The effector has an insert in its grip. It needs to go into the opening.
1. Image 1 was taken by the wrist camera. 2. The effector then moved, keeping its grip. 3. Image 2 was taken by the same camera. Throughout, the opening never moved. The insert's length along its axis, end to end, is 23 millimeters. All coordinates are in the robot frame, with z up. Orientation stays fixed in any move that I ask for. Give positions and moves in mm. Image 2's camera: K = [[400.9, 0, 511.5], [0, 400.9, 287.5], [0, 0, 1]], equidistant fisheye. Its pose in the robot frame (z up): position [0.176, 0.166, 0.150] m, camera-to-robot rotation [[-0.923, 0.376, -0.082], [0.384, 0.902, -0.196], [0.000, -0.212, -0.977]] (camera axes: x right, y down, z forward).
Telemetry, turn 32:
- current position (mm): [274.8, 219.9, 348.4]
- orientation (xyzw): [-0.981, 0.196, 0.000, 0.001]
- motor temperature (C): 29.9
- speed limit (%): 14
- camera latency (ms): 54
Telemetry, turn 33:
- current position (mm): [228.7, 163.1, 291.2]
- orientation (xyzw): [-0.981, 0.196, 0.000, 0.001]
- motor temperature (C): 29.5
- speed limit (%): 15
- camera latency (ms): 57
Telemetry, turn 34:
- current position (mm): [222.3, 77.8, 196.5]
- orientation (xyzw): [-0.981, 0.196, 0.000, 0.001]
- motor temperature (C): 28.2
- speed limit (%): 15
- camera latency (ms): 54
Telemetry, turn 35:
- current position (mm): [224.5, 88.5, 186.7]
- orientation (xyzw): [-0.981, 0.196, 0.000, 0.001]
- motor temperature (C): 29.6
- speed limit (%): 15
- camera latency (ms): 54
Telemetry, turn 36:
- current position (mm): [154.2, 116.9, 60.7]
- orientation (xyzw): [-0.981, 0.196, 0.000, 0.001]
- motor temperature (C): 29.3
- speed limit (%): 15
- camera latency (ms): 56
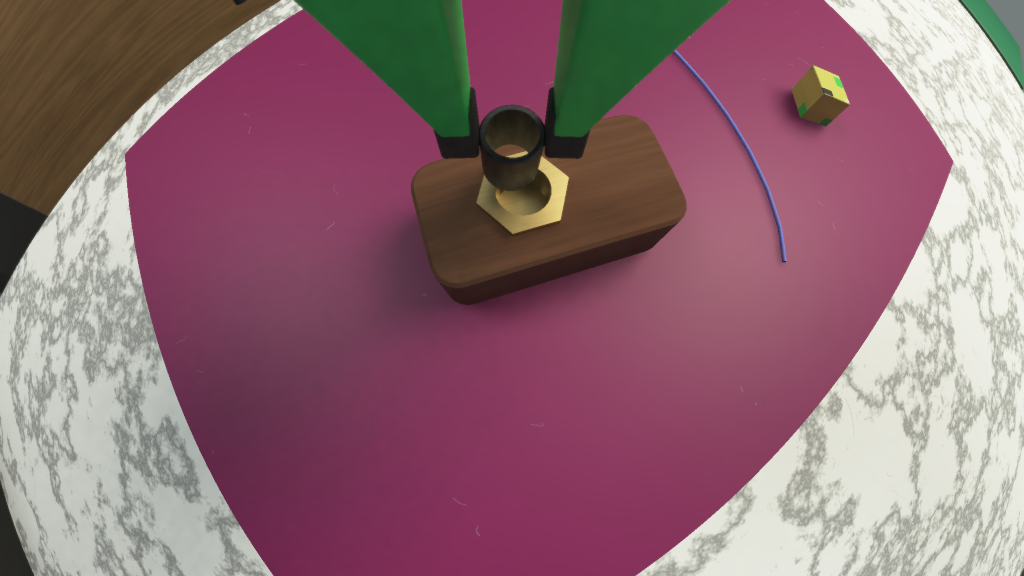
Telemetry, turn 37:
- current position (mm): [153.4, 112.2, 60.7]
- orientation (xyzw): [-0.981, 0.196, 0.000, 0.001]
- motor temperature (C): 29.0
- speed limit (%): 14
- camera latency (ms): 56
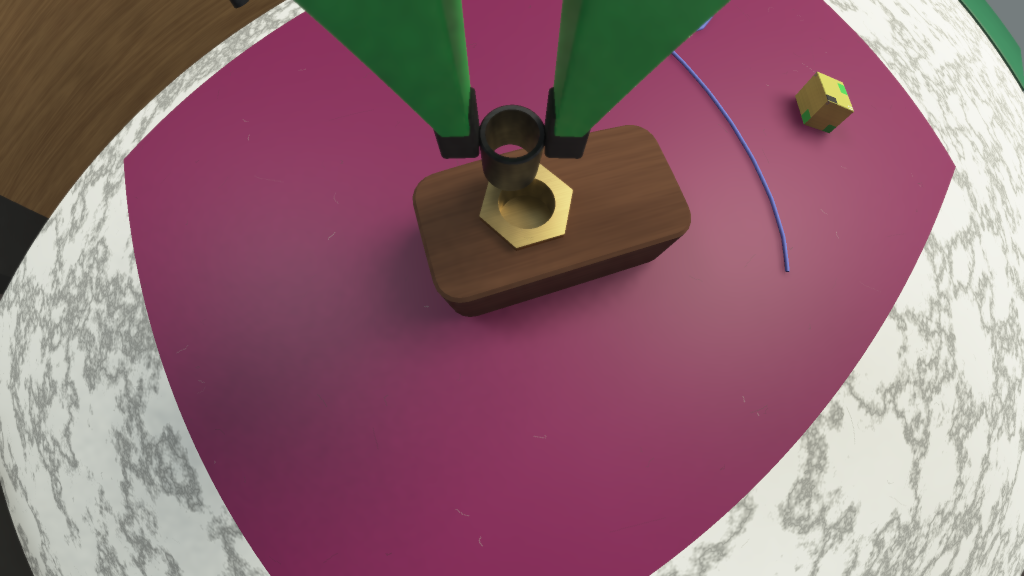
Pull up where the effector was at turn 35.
[224.5, 88.5, 186.7]
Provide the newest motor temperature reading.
29.0 C
